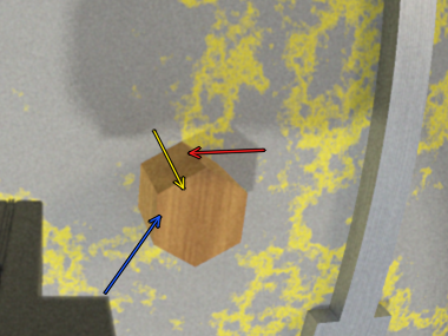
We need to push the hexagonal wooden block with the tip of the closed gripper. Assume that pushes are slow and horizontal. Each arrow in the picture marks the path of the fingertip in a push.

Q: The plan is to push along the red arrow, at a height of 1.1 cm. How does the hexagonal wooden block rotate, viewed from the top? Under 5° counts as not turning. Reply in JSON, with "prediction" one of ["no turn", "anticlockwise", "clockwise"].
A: {"prediction": "anticlockwise"}
